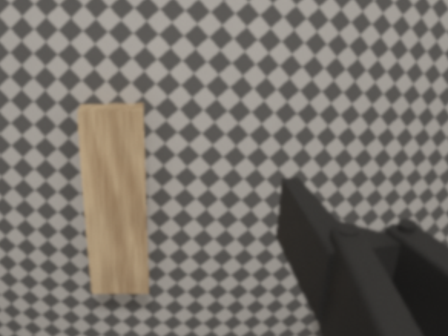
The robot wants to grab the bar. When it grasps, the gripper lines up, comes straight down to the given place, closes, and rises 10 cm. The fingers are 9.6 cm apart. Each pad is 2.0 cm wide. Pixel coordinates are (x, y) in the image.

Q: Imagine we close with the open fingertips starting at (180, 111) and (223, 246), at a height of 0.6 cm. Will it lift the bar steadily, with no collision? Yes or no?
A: No
